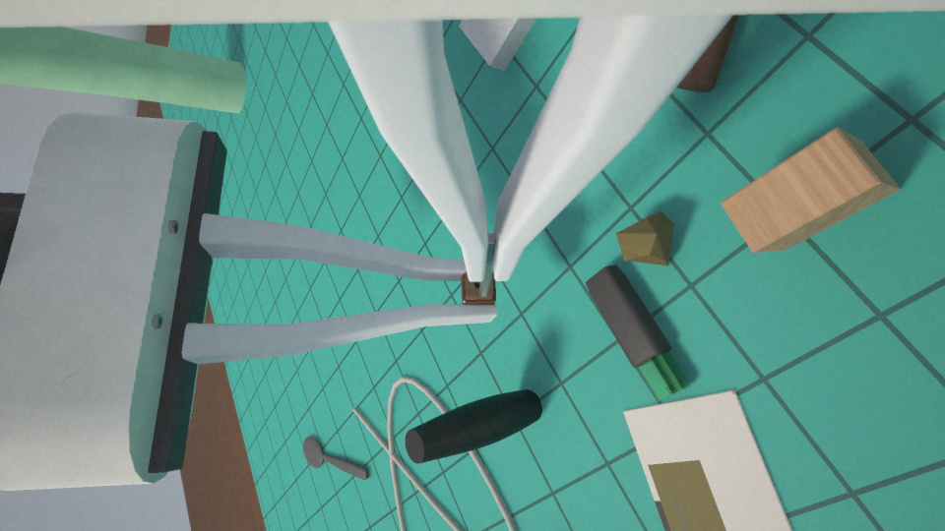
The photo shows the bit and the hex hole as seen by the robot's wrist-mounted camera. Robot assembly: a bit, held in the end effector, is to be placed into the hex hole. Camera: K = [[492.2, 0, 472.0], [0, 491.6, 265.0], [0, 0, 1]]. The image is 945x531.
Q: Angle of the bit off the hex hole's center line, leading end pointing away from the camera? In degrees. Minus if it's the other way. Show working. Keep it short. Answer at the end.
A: If it were straight, the bit would be seen about 15° from end-on
It's seen about 15° from end-on
Its tail end leans 15 - 15 = 0°
So: 0
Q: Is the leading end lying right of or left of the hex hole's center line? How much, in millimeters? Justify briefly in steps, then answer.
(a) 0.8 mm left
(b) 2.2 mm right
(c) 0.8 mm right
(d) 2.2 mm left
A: Leading end at (483, 293), hex hole at (479, 283)
Gap along the axis ≈ 2.2 mm
Pushed straight in, it lands at (483, 294)
Its miss has a component of 5.6 px right
Scale that way ≈ 2.54 px/mm
Offset = 5.6 / 2.54 = 2.2 mm
So: b
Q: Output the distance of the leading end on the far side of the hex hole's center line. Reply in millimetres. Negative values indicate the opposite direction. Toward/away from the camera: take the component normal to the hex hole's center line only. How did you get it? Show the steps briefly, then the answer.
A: Leading end at (483, 293), hex hole at (479, 283)
Gap along the axis ≈ 2.2 mm
Pushed straight in, it lands at (483, 294)
Its miss has a component of 10.6 px toward the camera
Scale that way ≈ 2.44 px/mm
Offset = 10.6 / 2.44 = 4.3 mm
So: -4.3
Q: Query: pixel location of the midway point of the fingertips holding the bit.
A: (488, 258)
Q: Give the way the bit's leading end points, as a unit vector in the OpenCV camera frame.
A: [-0.01, 0.31, 0.95]
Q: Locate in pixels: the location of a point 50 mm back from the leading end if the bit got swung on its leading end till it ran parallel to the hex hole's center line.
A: (489, 248)
